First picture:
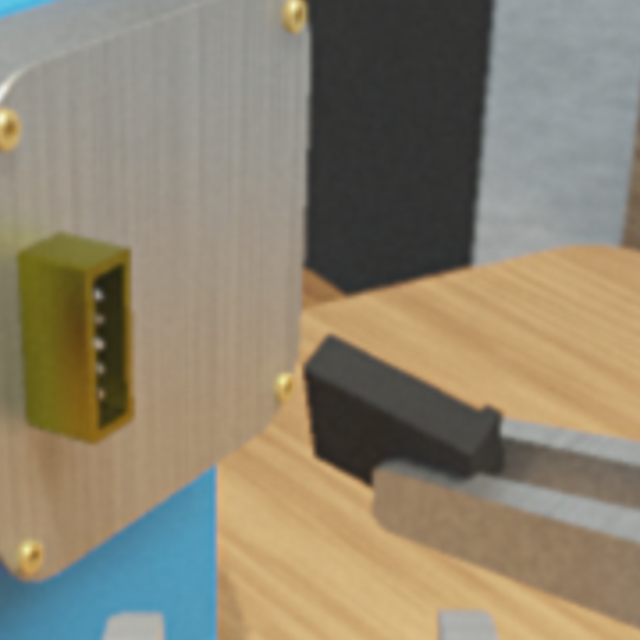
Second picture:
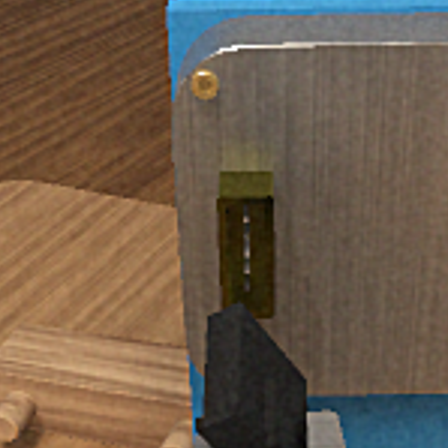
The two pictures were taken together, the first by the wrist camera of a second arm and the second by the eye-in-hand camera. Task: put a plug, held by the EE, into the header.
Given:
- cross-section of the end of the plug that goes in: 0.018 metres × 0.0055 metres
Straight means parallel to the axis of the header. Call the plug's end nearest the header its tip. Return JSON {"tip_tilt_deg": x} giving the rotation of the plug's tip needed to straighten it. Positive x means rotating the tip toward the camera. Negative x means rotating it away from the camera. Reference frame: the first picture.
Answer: {"tip_tilt_deg": -6}

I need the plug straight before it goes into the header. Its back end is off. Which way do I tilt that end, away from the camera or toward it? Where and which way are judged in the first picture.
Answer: Toward the camera.

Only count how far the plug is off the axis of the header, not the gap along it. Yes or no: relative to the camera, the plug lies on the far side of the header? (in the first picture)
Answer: Yes

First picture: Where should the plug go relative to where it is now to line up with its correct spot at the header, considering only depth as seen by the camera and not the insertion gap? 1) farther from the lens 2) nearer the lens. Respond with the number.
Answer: 2

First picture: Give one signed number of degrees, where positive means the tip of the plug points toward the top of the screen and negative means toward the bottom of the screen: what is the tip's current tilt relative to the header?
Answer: 12

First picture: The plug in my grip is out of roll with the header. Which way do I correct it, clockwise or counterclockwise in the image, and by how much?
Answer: Clockwise, by 31°.

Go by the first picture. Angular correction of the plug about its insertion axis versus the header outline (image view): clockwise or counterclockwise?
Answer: clockwise

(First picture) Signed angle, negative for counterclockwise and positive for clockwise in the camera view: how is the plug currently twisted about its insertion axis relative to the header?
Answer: -31°

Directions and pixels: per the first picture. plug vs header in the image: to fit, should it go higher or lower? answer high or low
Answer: low

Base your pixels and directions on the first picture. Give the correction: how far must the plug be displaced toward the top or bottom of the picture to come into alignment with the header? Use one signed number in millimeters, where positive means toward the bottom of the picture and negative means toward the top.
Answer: +0.9 mm

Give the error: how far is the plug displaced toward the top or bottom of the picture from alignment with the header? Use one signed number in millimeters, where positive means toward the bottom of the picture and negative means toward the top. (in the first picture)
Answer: -0.9 mm

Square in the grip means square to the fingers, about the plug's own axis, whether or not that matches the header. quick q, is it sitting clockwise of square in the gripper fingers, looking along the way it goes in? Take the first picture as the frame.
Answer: no

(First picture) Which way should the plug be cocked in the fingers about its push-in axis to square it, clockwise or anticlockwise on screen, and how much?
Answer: clockwise, 31°

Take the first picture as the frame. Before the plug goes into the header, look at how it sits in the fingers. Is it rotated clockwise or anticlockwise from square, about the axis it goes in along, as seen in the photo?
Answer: It's rotated anticlockwise from square.
